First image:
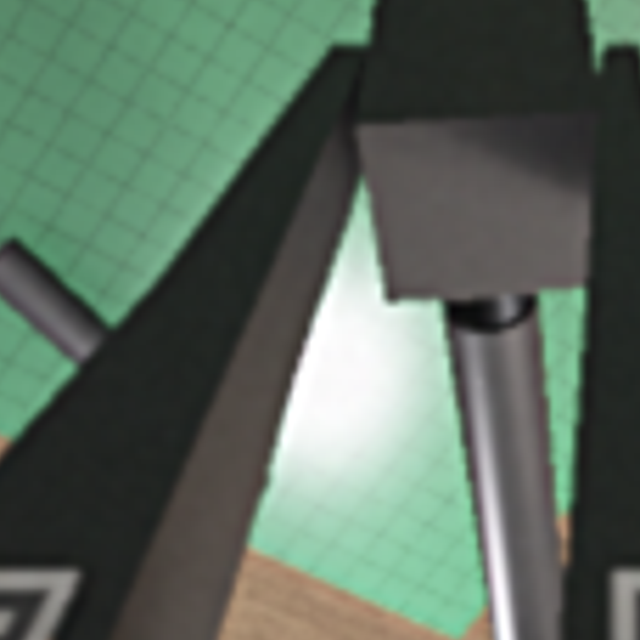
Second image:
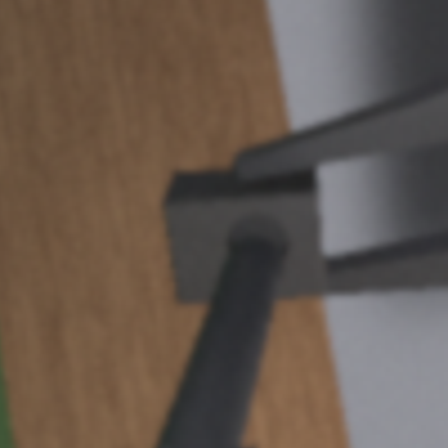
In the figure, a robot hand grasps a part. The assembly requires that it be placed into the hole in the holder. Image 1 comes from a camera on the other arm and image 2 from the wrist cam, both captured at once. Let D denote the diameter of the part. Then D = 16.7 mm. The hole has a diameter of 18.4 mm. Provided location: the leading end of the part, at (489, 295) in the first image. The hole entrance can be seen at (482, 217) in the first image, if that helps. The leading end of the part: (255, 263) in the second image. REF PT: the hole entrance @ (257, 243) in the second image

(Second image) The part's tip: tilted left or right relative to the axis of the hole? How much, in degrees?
right, 4.2°
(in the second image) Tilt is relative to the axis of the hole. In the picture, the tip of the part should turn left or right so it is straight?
left
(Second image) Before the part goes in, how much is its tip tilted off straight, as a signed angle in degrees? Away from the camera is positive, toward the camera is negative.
-1.8°
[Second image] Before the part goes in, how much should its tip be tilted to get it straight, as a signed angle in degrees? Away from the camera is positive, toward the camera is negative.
+1.8°
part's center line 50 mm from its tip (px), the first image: (511, 473)
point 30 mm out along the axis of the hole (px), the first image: (494, 352)
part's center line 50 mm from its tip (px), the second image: (231, 343)
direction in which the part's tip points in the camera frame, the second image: [0.07, -0.54, 0.84]
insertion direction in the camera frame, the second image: [-0.01, -0.52, 0.85]
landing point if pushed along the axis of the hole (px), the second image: (257, 243)
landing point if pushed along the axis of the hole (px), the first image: (482, 216)
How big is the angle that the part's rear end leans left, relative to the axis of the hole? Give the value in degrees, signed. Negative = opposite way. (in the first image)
-1.2
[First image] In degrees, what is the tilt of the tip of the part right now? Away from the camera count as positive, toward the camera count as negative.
-4.4°
